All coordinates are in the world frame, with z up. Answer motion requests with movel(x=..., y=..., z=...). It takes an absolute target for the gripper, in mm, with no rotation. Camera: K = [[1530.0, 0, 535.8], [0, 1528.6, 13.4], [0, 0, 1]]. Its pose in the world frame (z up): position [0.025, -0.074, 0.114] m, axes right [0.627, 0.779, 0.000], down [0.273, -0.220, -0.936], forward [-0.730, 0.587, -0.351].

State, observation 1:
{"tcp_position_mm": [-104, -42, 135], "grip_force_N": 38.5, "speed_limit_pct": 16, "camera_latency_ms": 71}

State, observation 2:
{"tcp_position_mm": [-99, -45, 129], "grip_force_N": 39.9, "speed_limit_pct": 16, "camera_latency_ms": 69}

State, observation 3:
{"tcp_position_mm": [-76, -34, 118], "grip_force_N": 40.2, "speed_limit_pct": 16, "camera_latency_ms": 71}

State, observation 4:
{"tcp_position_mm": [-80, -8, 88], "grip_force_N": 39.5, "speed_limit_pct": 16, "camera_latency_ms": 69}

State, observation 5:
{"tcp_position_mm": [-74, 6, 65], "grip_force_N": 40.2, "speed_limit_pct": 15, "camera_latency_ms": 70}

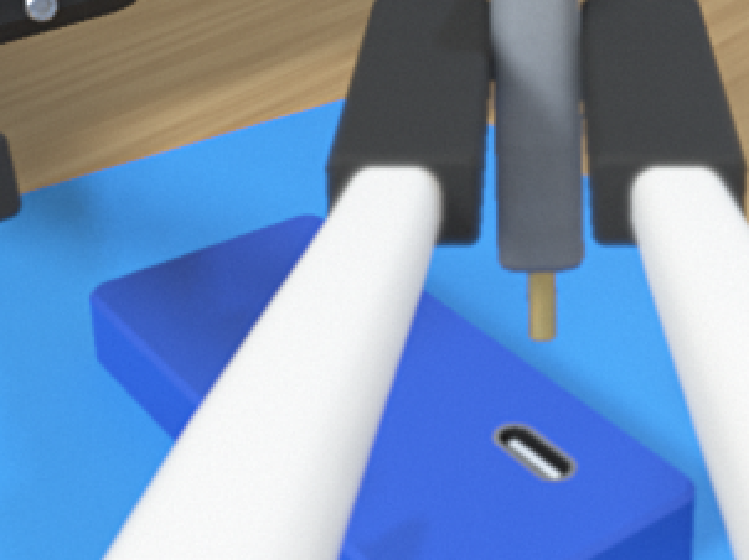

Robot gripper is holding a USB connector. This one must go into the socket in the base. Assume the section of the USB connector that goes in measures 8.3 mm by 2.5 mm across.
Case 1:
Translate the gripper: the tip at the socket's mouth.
movel(x=-74, y=5, z=52)
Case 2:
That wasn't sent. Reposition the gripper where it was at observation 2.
movel(x=-99, y=-45, z=129)
